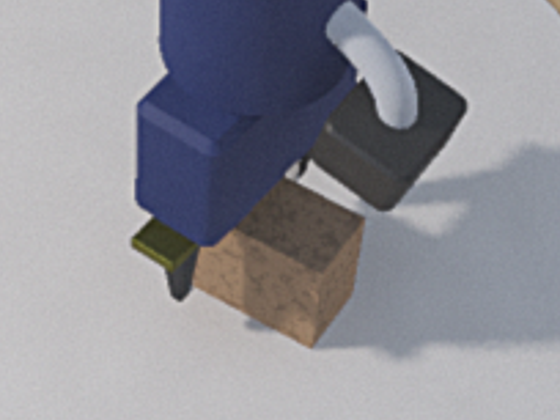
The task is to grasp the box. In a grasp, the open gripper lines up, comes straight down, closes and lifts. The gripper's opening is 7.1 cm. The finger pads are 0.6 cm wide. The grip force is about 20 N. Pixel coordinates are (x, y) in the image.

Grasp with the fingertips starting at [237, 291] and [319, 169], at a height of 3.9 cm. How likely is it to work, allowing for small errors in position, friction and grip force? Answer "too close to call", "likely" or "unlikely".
likely
